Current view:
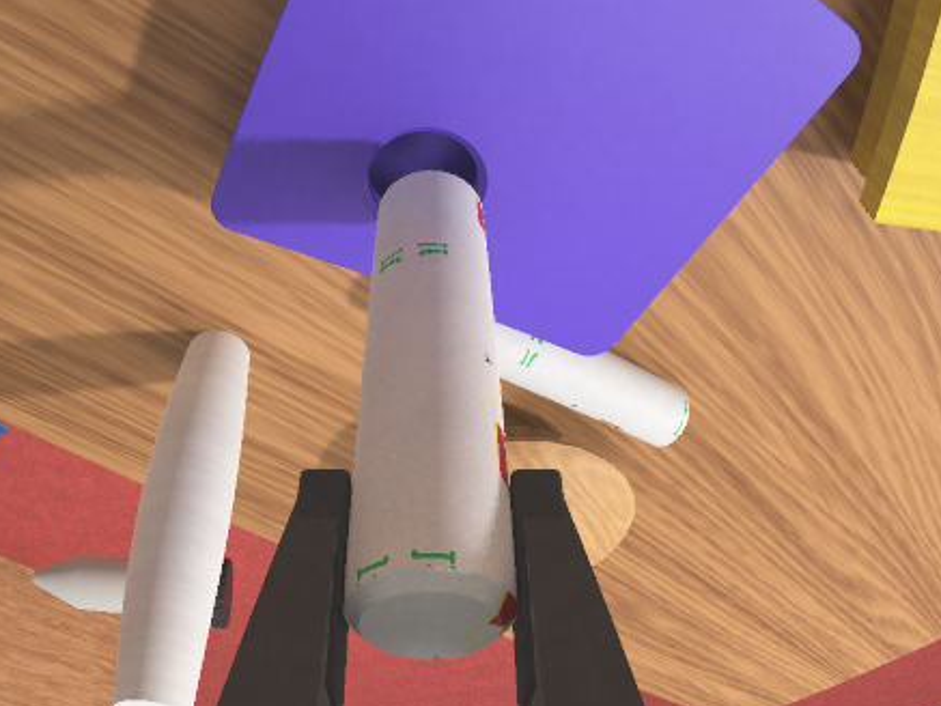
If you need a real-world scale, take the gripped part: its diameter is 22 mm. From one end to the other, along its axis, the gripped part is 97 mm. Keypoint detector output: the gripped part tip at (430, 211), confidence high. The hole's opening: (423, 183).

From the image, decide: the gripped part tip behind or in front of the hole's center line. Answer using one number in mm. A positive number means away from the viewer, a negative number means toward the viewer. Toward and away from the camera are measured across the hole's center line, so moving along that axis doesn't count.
0
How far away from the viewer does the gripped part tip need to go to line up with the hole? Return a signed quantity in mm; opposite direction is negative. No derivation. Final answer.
0
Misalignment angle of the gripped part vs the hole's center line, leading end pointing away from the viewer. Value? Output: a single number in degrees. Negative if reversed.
1
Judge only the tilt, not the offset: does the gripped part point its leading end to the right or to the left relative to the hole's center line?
Right
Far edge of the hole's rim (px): (425, 228)
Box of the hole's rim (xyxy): [367, 135, 478, 228]
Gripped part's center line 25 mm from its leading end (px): (430, 278)
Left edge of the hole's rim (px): (367, 186)
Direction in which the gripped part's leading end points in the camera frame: [0.00, -0.80, 0.60]
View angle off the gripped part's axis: 30 degrees
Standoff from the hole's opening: 11 mm
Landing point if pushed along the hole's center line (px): (429, 185)
